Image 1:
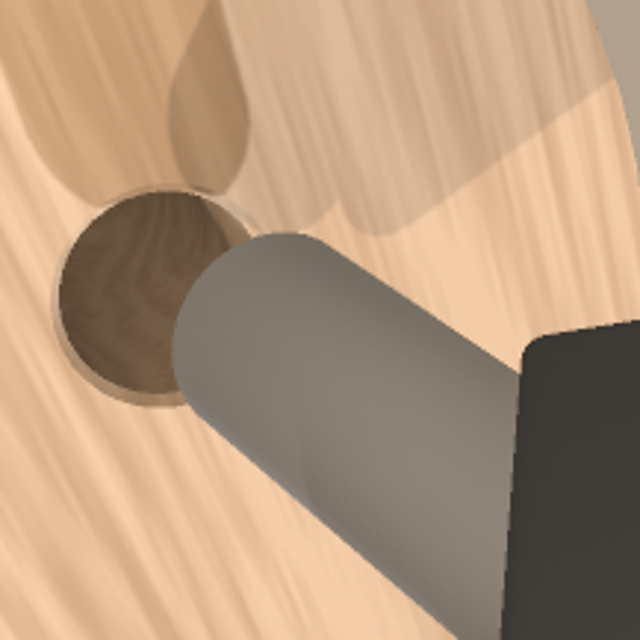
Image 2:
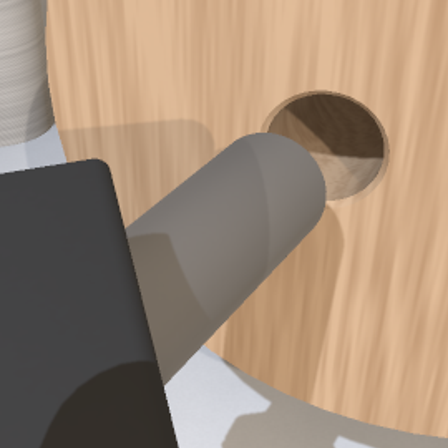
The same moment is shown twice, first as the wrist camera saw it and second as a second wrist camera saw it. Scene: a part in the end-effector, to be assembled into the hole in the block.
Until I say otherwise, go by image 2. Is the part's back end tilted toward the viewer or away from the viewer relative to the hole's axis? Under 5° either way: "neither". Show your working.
Tip at x=267, y=189
20 mm back along its center line: x=193, y=257
If it were straight, that would be at x=211, y=274
The difference has a component of 4.2 px toward the viewer
At about 6.66 px/mm, that's 4.2 / 6.66 = 0.6 mm
Its back end leans asin(0.6 / 20) = 2° that way, so its tip points away from the viewer
Answer: neither
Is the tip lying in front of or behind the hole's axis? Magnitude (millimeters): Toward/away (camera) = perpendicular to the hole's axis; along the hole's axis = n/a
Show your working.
Image 2: tip at x=267, y=189, hole at x=320, y=152
Image 1: tip at x=271, y=336, hole at x=170, y=299
Let g be the gap along the axis, d the offset away from image 2's camera, and s the offset to the right in image 2
s ≈ -3.2 mm
In image 2 it looks 7.1 mm out along the axis: 0.51 g + 0.86 d + 0.02 s = 7.1
In image 1 it looks 6.5 mm out along the axis: 0.47 g - 0.62 d - 0.63 s = 6.5
Solving: g = 11.5 mm, d = 1.5 mm
Answer: 1.5 mm behind
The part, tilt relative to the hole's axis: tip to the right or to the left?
right
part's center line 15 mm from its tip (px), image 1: x=389, y=427
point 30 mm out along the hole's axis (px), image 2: x=244, y=273
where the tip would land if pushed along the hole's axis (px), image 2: x=295, y=149
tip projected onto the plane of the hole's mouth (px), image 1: x=212, y=281
